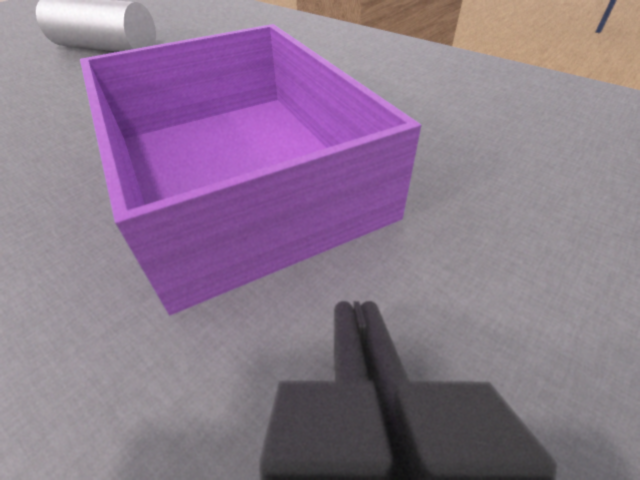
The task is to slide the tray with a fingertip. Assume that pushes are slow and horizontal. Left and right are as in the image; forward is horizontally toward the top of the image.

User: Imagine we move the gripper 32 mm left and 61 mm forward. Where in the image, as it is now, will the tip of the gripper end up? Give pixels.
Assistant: [279, 217]

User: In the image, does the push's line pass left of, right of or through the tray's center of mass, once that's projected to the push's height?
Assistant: Through it

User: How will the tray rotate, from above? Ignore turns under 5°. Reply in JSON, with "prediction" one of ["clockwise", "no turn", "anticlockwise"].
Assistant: {"prediction": "no turn"}

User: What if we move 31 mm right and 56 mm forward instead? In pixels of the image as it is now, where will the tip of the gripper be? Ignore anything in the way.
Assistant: [416, 222]
